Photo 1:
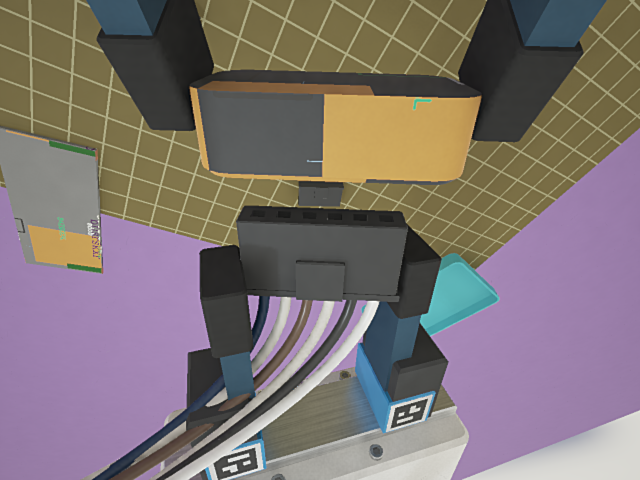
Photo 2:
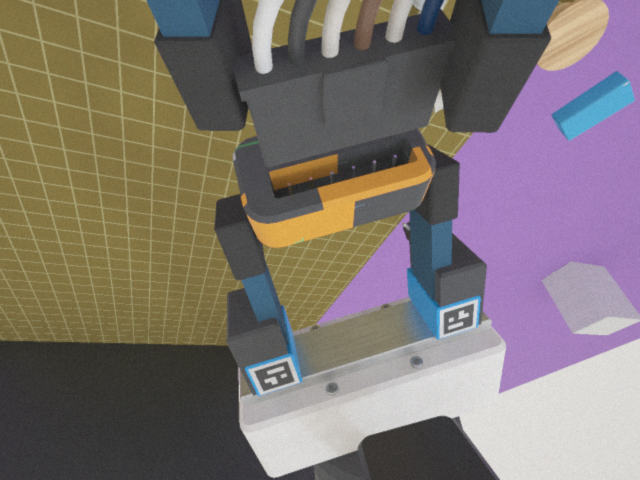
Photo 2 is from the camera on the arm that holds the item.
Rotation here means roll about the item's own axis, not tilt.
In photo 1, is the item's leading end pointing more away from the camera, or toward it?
Toward
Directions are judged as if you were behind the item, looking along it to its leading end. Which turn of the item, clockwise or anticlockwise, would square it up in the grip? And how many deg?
19° clockwise
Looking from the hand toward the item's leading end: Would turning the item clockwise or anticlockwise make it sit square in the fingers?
Clockwise
